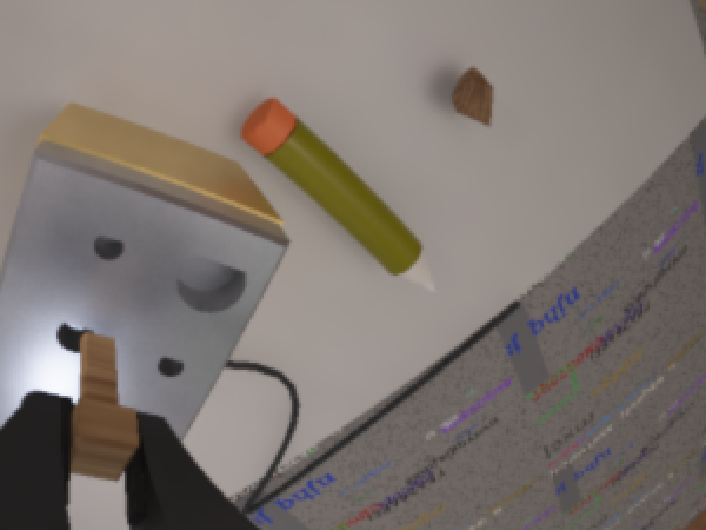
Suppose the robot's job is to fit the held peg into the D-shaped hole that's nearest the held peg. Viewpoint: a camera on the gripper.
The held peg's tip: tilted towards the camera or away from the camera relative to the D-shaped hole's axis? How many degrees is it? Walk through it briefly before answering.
If it were straight, the held peg would be seen about 33° from end-on
It's seen about 39° from end-on
Its tail end leans 39 - 33 = 6° away from the camera, so its tip points towards the camera
Final answer: 6 degrees towards
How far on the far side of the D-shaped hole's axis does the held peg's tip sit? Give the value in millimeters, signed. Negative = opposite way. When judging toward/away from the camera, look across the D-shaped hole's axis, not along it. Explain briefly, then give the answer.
Tip at [97, 342], D-shaped hole at [75, 336]
Gap along the axis ≈ 3.8 mm
Pushed straight in, it lands at [98, 334]
Its miss has a component of 5.6 px towards the camera
Scale that way ≈ 3.47 px/mm
Offset = 5.6 / 3.47 = 1.6 mm
Final answer: -1.6
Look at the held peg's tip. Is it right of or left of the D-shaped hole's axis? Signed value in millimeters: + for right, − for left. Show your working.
Tip at [97, 342], D-shaped hole at [75, 336]
Gap along the axis ≈ 3.8 mm
Pushed straight in, it lands at [98, 334]
Its miss has a component of 22.5 px right
Scale that way ≈ 4.09 px/mm
Offset = 22.5 / 4.09 = 5.5 mm
Final answer: 5.5
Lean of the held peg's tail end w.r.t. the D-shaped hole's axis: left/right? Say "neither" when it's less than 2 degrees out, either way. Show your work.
Tip at [97, 342]
30 mm back along its center line: [99, 439]
If it were straight, that would be at [88, 426]
The difference has a component of 12.5 px right
At about 5.14 px/mm, that's 12.5 / 5.14 = 2.4 mm
Its tail end leans asin(2.4 / 30) = 5° that way, so its tip points left
Final answer: Right
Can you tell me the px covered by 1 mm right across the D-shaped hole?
4.1
